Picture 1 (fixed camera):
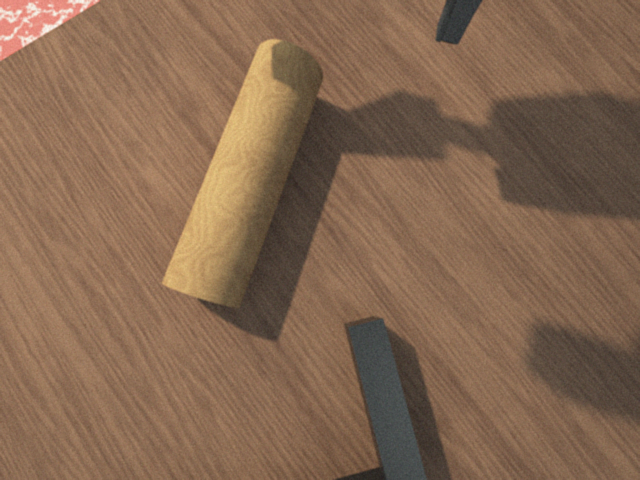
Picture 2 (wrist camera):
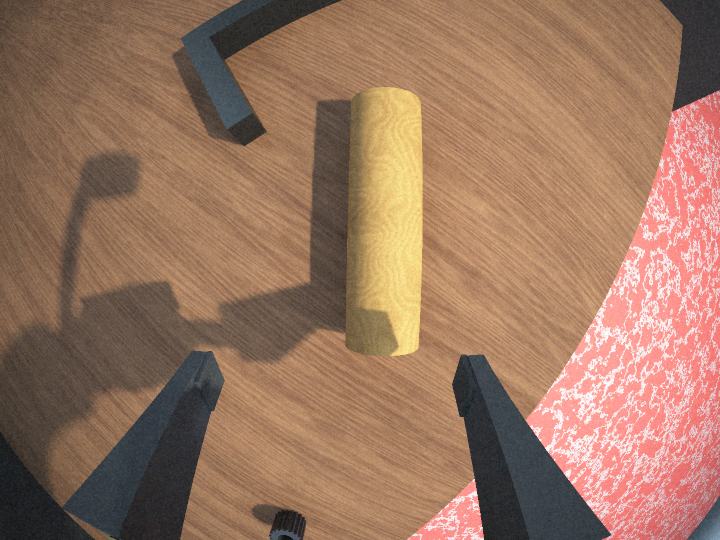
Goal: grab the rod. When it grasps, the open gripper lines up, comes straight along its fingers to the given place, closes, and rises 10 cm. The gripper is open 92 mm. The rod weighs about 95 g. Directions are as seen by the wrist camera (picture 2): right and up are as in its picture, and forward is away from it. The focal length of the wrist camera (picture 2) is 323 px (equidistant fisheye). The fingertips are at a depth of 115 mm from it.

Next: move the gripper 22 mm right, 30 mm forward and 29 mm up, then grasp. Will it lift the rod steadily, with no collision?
No.

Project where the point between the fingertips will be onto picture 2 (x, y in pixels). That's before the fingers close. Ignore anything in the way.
(386, 288)

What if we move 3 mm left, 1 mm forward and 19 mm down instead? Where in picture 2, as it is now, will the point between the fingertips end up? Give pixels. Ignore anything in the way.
(327, 416)

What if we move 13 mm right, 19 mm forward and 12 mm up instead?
(367, 331)

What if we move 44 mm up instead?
(333, 252)

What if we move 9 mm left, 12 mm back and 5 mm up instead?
(304, 368)
